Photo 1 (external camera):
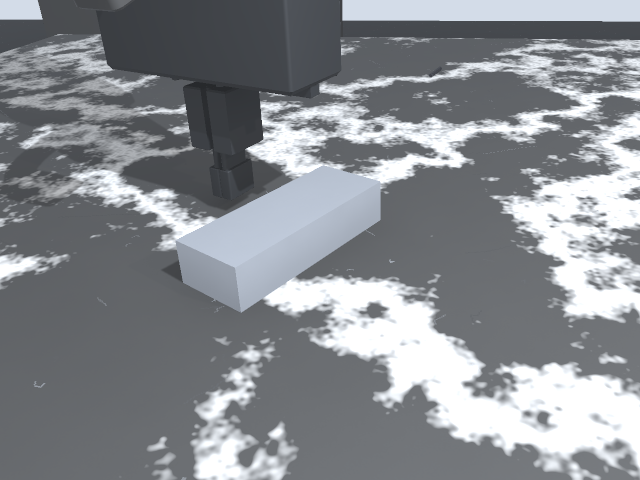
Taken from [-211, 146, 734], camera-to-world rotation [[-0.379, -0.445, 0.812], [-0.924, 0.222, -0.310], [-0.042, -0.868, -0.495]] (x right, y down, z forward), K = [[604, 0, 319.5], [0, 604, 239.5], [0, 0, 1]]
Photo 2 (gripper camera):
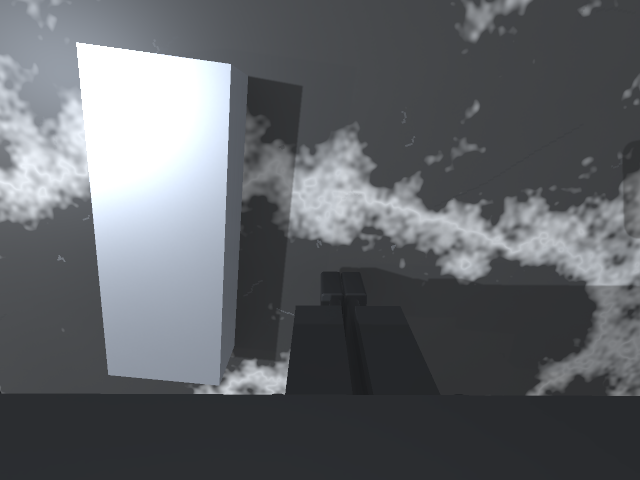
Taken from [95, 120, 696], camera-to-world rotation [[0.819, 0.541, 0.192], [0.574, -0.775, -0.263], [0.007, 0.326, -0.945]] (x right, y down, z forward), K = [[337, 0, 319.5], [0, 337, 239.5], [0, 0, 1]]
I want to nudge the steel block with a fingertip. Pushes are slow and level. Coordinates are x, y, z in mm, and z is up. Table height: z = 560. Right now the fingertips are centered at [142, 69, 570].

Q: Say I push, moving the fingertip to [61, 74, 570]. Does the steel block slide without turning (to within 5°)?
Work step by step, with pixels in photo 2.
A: The push goes from [339, 296] to [172, 174].
In photo 2, it goes mostly left.
The center of mass is at [175, 232].
The push's line passes above the center of mass.
Pushing left, above the center of mass, turns it counterclockwise.
Answer: No.
